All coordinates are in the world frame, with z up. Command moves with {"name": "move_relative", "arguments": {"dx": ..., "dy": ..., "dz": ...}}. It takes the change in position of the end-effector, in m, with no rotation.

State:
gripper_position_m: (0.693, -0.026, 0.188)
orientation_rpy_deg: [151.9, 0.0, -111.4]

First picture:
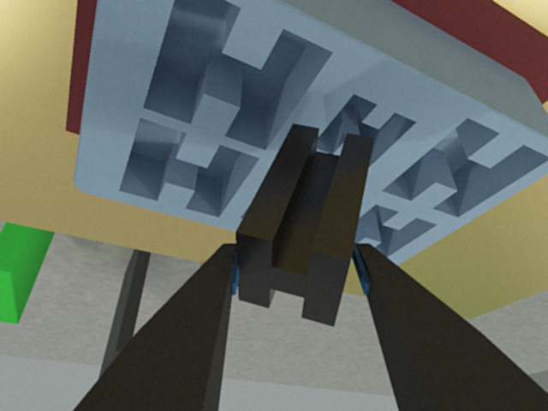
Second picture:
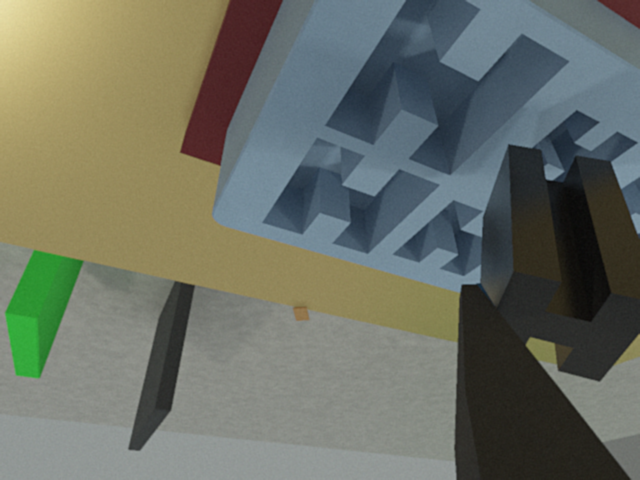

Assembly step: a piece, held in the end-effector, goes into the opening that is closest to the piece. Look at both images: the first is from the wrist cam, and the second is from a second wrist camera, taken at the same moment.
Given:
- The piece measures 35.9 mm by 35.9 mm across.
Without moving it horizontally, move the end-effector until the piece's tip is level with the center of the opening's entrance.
{"name": "move_relative", "arguments": {"dx": 0.000, "dy": 0.000, "dz": -0.022}}
